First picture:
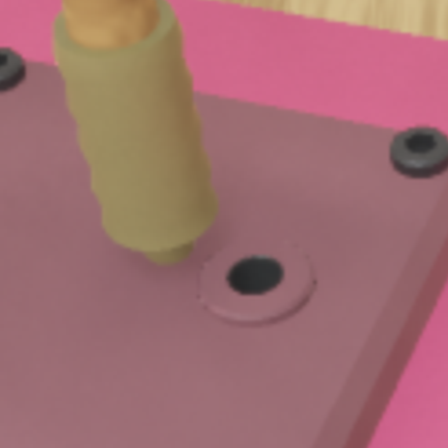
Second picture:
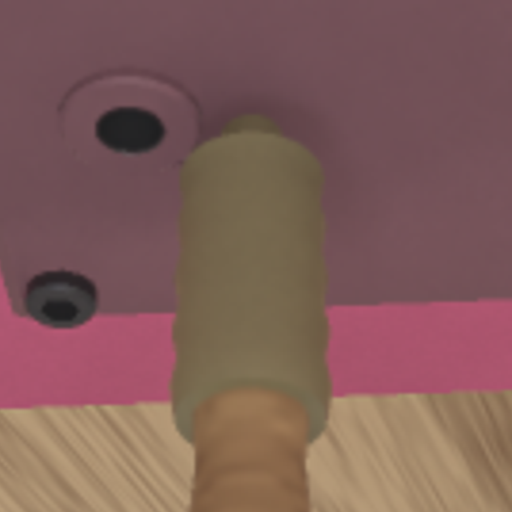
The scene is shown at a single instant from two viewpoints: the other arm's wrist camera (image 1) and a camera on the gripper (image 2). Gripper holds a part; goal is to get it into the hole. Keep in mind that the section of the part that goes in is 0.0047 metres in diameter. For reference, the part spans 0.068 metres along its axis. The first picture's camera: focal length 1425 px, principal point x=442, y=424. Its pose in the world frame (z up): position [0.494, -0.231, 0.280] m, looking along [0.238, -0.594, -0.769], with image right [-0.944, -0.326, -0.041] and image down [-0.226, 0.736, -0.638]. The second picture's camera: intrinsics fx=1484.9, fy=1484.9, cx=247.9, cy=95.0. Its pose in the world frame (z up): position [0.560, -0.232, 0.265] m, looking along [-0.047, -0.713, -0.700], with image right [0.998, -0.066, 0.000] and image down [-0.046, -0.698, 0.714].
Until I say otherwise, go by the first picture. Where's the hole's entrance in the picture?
x=255, y=275

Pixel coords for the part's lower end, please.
x=169, y=248

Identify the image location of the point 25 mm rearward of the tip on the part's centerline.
x=113, y=22

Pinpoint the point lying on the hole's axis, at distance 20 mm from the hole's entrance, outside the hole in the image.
x=220, y=100

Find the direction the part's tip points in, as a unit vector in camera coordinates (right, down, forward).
[0.04, 0.64, 0.77]

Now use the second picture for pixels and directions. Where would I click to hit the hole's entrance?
x=130, y=131

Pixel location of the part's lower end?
x=251, y=134

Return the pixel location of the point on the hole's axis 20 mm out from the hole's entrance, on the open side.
x=113, y=349

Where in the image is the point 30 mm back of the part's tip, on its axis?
x=250, y=489

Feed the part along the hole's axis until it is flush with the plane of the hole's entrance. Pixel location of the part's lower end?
x=251, y=133

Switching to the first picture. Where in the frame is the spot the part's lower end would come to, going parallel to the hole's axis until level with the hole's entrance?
x=169, y=249

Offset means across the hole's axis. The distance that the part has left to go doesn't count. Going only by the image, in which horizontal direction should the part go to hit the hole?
Rightward

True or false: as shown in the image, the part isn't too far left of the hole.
False

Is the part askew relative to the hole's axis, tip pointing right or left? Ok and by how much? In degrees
0°

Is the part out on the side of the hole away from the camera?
Yes
